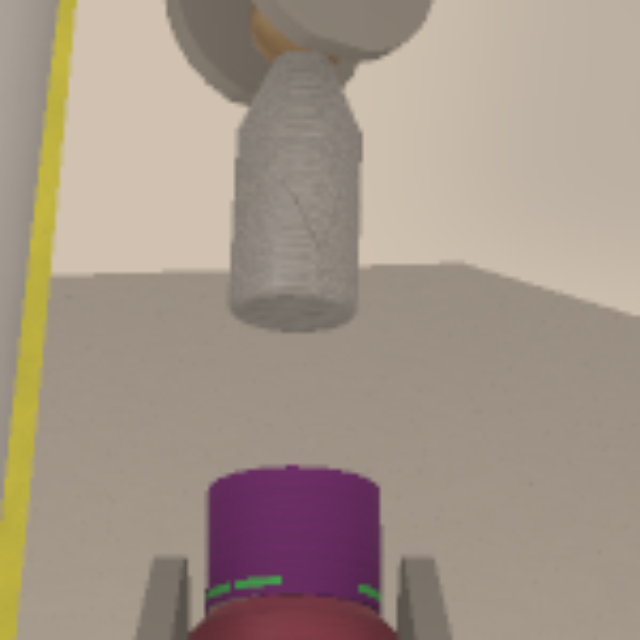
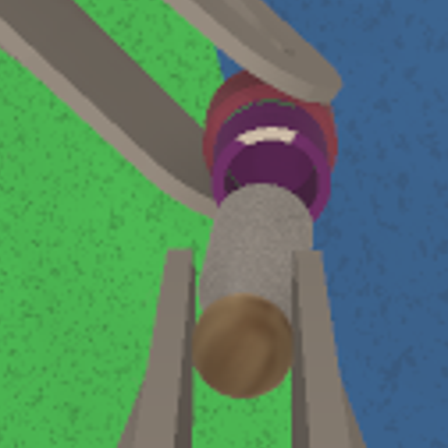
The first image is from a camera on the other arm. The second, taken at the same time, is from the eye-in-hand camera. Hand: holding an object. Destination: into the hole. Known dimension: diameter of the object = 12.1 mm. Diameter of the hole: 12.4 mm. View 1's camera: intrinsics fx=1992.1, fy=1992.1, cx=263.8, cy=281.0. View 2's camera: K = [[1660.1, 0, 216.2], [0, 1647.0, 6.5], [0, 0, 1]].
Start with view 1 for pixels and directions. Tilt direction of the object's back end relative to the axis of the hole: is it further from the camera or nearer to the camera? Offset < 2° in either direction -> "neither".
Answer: nearer
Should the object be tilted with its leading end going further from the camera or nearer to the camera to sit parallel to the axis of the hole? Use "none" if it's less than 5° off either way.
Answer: none
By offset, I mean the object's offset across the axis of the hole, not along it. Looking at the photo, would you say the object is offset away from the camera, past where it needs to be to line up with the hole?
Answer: No
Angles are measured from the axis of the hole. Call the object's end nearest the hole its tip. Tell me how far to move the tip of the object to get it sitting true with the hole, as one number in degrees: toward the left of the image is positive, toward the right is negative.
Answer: -2°
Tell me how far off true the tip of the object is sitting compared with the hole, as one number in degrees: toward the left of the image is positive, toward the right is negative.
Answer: 2°
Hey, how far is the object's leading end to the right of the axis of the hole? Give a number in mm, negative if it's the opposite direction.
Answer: -0.2
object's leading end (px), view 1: (292, 314)
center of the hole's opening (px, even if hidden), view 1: (294, 492)
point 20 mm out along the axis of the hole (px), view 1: (294, 290)
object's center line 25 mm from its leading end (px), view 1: (302, 72)
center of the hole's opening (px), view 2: (271, 183)
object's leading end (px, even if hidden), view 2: (263, 228)
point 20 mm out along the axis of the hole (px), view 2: (273, 246)
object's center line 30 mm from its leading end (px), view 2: (243, 342)
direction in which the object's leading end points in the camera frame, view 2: [0.10, -0.27, 0.96]
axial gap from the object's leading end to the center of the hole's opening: 16.9 mm
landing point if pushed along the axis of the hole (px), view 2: (262, 176)
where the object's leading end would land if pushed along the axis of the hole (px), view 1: (291, 487)
